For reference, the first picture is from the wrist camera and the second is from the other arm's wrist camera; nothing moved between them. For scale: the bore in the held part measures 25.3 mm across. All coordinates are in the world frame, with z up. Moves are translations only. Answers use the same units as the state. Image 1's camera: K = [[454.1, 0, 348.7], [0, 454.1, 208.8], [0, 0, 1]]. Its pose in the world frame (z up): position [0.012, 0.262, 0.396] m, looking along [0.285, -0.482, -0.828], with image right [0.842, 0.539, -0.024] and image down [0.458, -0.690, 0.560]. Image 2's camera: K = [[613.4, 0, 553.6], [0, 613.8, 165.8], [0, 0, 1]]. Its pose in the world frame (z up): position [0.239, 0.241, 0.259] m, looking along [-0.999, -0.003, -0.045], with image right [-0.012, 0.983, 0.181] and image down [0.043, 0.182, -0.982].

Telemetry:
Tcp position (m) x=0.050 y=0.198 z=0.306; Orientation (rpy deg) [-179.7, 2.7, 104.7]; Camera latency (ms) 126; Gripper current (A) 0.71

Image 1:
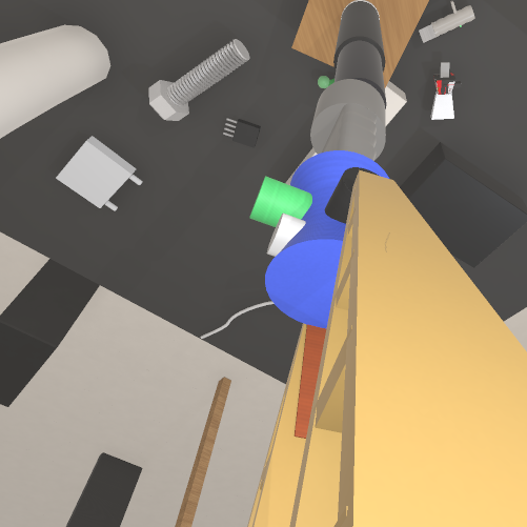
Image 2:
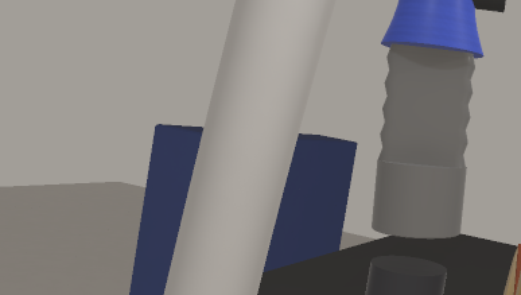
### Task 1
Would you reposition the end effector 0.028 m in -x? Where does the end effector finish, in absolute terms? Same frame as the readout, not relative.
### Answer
x=0.022 y=0.198 z=0.306
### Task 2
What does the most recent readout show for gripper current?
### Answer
0.71 A
